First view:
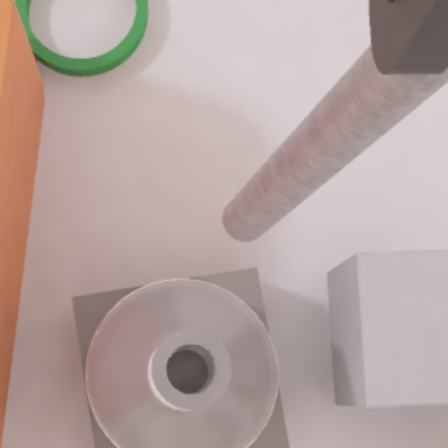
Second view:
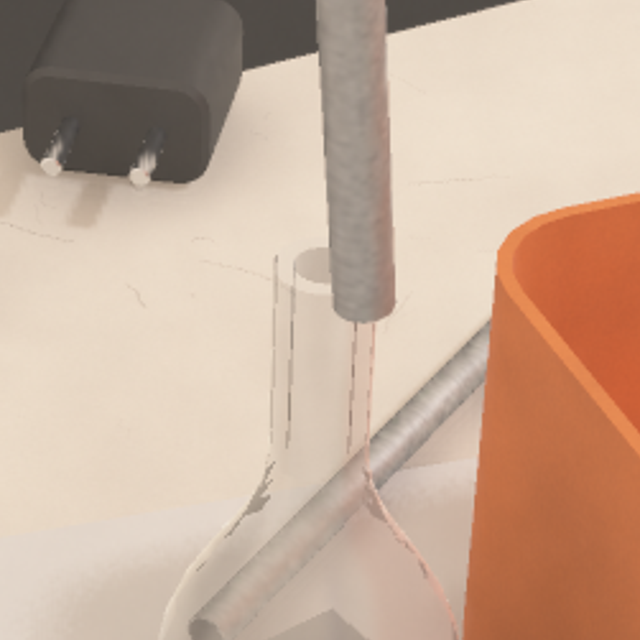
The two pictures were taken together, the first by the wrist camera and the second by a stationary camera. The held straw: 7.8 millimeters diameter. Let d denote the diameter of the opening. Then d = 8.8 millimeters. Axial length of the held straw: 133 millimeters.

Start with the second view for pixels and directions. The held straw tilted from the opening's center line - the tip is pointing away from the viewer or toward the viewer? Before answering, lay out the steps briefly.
If it were straight, the held straw would be seen about 56° from end-on
It's seen about 51° from end-on
Its back end leans 56 - 51 = 5° toward the viewer, so its tip points away from the viewer
So: Away
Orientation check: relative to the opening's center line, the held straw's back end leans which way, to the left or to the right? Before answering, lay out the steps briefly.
Tip at (364,303)
30 mm back along its center line: (354,98)
If it were straight, that would be at (376,86)
The difference has a component of 20.8 px to the left
At about 8.7 px/mm, that's 20.8 / 8.7 = 2.4 mm
Its back end leans asin(2.4 / 30) = 5° that way, so its tip points to the right
So: Left
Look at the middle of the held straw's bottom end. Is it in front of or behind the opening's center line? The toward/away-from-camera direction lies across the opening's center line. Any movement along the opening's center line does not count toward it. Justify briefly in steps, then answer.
Tip at (364,303), opening at (326,265)
Gap along the axis ≈ 11.6 mm
Pushed straight in, it lands at (359,380)
Its miss has a component of 113.2 px toward the viewer
Scale that way ≈ 4.39 px/mm
Offset = 113.2 / 4.39 = 25.8 mm
So: In front
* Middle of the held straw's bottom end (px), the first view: (245,219)
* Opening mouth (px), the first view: (191,369)
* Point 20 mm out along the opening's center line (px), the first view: (195,366)
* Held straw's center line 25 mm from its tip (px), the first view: (278,187)
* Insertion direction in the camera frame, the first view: [0.04, 0.15, 0.99]
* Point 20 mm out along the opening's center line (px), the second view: (332,133)
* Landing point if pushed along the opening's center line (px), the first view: (239,229)
